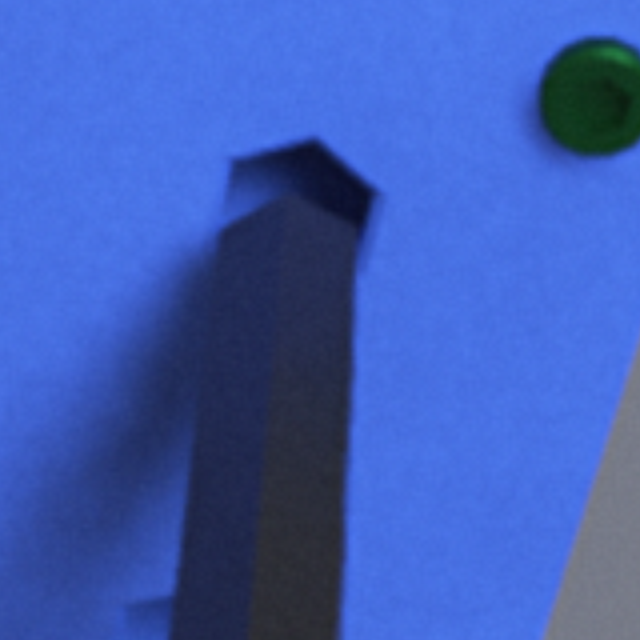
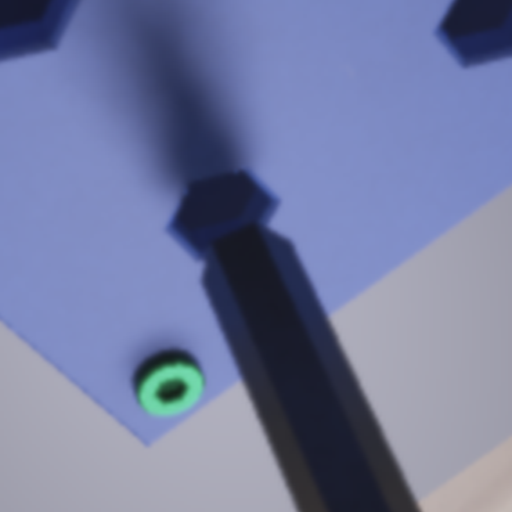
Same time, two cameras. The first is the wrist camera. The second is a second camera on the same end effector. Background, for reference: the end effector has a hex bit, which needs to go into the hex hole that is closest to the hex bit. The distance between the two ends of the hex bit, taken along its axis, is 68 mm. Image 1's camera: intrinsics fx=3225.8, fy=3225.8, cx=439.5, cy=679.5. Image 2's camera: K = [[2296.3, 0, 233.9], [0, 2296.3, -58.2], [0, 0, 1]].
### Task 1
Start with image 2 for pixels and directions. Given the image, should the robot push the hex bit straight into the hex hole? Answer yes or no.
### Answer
No. Twist the hex bit 14° clockwise, as seen from its tail end. Then guide it straight in.
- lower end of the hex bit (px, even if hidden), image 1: [289, 259]
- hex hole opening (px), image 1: [294, 220]
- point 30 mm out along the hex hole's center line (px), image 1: [265, 560]
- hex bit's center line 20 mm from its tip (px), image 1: [271, 483]
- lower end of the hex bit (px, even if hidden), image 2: [243, 256]
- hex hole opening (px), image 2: [223, 215]
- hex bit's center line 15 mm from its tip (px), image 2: [308, 399]
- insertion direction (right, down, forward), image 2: [-0.28, -0.53, 0.80]
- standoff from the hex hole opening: 0.46 cm
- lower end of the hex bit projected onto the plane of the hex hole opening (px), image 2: [226, 216]
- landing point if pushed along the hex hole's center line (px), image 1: [293, 214]
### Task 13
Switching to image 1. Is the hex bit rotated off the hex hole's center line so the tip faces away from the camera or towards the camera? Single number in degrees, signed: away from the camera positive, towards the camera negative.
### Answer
0
